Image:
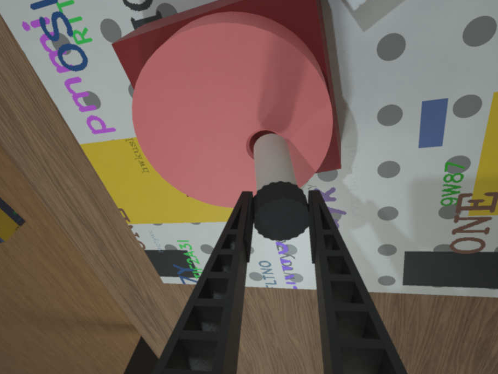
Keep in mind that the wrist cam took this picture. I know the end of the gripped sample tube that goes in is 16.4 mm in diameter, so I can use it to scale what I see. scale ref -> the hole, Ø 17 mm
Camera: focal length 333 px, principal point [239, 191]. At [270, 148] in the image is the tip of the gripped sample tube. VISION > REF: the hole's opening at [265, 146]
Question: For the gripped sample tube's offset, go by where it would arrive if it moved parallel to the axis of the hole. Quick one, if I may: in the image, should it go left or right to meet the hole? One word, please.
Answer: left

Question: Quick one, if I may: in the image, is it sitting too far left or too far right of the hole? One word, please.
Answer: right

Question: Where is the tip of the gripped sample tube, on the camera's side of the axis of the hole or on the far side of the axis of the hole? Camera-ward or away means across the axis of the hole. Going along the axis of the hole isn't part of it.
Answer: Camera's side

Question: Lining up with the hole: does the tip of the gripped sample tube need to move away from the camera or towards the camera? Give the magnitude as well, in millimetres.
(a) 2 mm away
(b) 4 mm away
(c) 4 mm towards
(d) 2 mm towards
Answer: b

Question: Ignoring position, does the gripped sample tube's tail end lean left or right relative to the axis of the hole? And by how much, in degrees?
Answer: Right, 6°

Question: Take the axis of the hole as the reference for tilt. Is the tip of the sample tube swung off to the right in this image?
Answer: No.

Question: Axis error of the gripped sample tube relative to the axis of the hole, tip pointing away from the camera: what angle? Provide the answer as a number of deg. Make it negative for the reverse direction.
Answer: 1
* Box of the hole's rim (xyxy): [249, 131, 282, 160]
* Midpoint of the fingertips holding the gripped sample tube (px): [280, 201]
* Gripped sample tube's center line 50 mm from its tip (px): [281, 218]
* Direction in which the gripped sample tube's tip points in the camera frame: [0.00, -0.61, 0.80]
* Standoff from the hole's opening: 8 mm
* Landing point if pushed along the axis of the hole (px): [271, 139]
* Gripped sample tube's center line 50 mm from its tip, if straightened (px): [266, 218]
